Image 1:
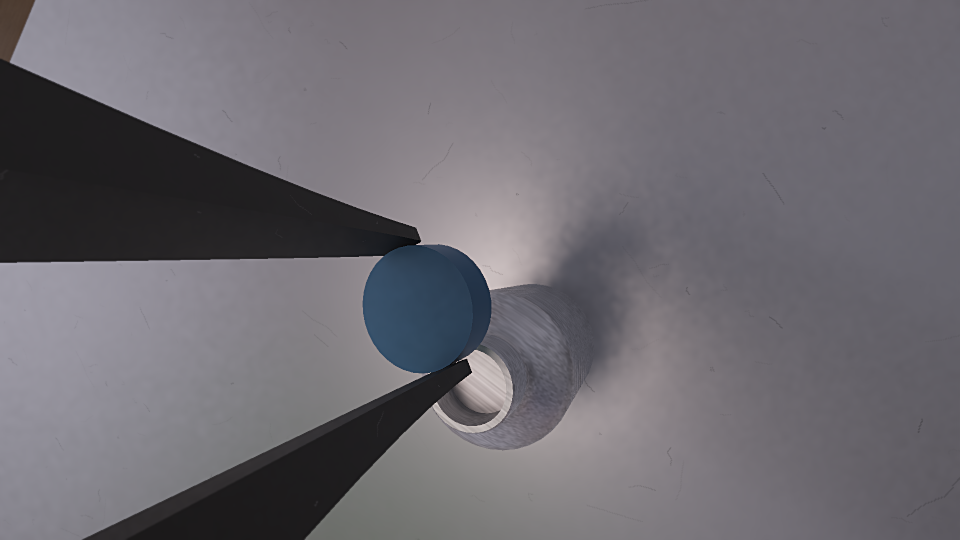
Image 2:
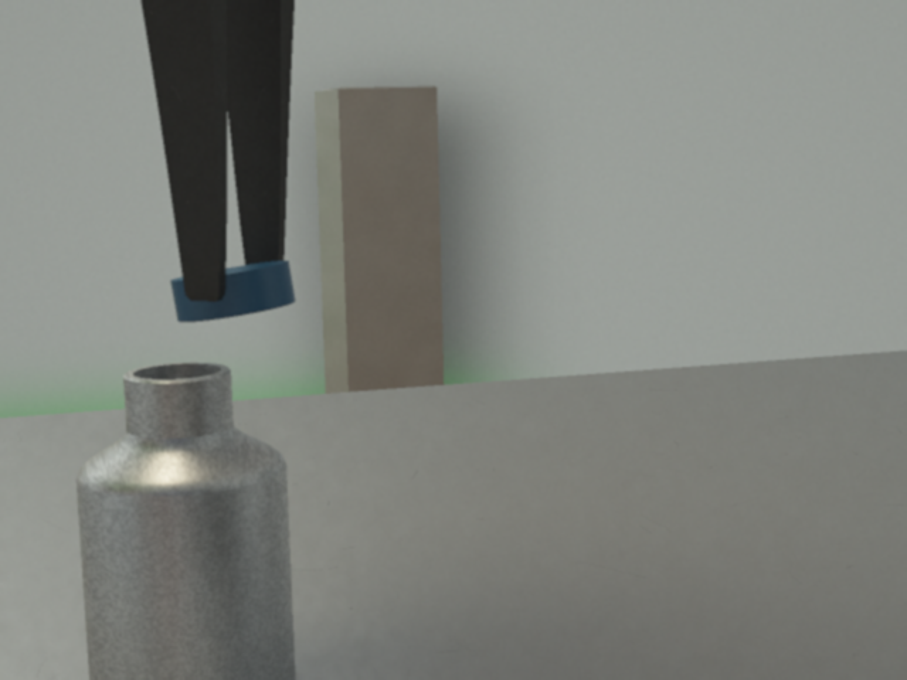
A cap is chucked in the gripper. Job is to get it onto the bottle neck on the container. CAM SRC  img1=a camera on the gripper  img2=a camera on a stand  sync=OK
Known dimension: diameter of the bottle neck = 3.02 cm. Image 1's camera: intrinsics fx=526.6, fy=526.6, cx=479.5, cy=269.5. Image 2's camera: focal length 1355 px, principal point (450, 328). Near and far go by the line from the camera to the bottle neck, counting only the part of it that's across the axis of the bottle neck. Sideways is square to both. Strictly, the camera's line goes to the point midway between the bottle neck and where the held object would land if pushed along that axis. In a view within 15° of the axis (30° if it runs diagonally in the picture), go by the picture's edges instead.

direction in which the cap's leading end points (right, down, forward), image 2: [0.15, 0.98, 0.12]
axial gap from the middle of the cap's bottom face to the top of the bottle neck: 13.5 mm
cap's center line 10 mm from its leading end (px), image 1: (419, 308)
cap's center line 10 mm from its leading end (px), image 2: (231, 278)
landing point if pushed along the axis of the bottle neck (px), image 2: (239, 355)
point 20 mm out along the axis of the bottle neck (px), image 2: (173, 301)
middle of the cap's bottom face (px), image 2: (237, 311)
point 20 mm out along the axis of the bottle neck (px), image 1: (445, 403)

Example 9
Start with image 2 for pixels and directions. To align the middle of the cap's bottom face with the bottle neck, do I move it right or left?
left

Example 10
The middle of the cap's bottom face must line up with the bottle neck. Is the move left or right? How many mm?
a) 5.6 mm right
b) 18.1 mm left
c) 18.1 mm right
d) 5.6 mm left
b

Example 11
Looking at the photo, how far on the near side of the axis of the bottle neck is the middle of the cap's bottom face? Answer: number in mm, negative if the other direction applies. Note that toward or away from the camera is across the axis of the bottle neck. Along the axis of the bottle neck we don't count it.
-21.5

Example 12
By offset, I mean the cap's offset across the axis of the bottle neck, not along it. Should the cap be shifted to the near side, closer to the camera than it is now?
Yes

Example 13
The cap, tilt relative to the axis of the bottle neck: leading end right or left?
right
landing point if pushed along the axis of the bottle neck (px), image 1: (453, 300)
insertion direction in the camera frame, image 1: [0.31, -0.01, 0.95]
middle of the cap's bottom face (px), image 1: (437, 303)
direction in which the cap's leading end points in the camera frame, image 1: [0.42, -0.07, 0.90]

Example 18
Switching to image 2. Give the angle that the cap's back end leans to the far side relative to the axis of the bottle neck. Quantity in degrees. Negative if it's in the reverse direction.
3
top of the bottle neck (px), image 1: (468, 387)
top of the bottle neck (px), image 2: (177, 371)
